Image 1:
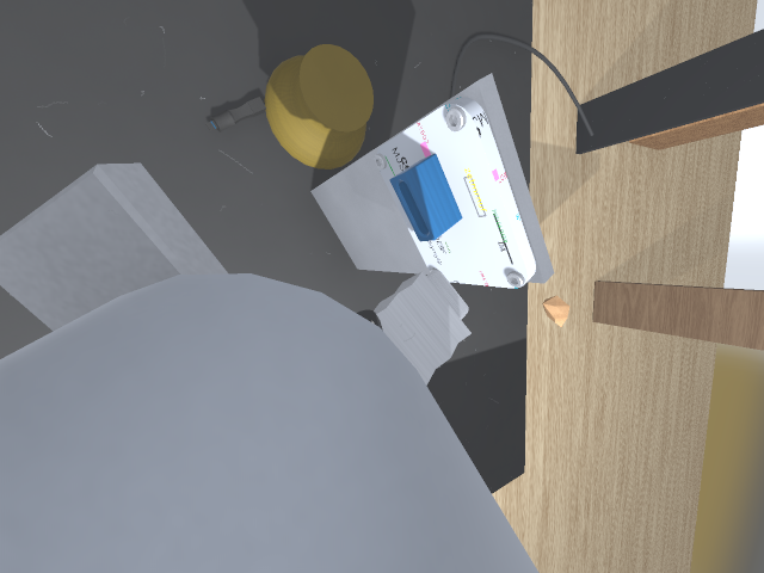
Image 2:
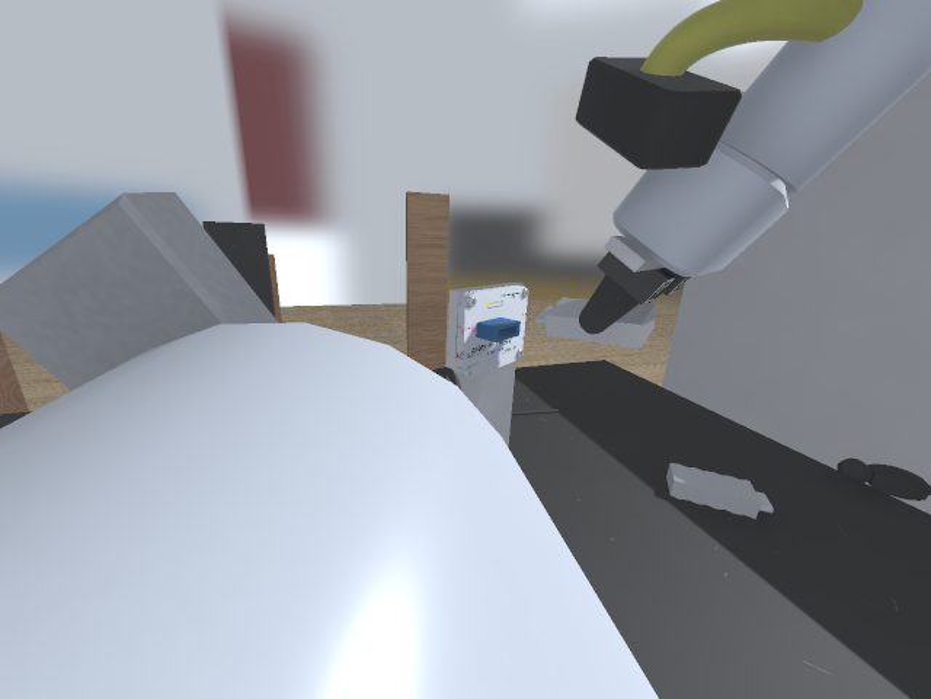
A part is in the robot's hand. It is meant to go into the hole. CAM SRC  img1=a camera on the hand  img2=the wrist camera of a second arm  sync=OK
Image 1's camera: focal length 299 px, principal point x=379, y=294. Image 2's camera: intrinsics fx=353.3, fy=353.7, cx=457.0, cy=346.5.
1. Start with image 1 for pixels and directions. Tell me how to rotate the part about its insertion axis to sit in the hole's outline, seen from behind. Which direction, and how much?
Clockwise, 19 degrees

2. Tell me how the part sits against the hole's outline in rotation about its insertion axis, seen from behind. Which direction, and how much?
Counterclockwise, 19 degrees

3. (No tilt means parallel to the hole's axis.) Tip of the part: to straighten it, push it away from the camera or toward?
Toward

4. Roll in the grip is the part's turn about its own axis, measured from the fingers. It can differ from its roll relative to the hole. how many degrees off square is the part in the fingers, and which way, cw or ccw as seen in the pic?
19° ccw

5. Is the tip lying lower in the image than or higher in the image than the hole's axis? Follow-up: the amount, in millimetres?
Lower, 34 mm

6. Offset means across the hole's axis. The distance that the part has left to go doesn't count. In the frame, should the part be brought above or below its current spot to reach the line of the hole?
Above

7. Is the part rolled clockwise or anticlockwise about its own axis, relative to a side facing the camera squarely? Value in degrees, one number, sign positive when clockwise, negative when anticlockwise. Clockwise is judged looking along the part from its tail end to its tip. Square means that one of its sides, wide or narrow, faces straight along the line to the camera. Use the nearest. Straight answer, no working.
15
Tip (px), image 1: x=451, y=290
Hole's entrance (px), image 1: x=412, y=210
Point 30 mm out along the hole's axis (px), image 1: x=352, y=252
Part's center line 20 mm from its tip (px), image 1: x=419, y=322
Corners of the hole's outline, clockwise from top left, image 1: x=395, y=184, x=403, y=180, x=429, y=235, x=420, y=236
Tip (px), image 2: x=542, y=314
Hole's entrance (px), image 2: x=508, y=331
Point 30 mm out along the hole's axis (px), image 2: x=549, y=341
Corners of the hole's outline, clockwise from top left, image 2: x=498, y=330, x=518, y=324, x=517, y=332, x=498, y=338
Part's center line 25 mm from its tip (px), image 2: x=576, y=318
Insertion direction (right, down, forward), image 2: [-0.73, -0.23, 0.64]
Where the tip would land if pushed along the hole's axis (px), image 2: x=536, y=313
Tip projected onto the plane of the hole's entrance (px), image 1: x=459, y=282
